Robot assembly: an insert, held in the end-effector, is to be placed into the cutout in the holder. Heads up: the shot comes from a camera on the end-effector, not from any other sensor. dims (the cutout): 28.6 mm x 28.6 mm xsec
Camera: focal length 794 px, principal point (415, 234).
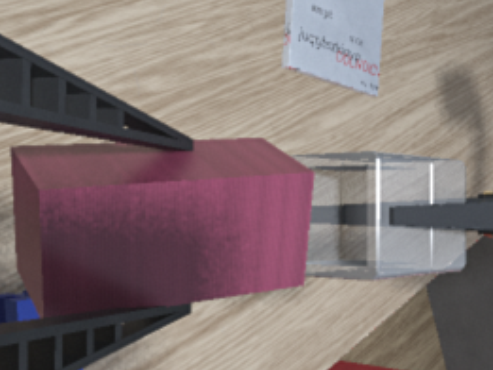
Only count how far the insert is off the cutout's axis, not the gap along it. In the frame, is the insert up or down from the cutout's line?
It's up from the line in the frame.
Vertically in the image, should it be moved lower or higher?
Lower
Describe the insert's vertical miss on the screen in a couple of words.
Too far up
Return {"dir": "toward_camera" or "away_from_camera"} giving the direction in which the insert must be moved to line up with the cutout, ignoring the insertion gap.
{"dir": "away_from_camera"}
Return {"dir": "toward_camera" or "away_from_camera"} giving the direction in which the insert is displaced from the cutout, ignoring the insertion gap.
{"dir": "toward_camera"}
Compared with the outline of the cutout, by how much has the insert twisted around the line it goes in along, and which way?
Clockwise, 19°.
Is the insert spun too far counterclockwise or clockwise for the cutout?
Clockwise
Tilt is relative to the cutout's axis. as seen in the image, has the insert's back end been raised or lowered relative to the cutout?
it's been lowered.
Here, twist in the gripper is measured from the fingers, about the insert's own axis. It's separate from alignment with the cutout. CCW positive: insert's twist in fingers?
-21°
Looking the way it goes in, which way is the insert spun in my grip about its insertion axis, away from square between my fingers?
Clockwise
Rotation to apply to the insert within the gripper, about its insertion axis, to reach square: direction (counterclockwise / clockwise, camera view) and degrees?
counterclockwise, 21°
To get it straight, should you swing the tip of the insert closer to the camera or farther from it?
farther
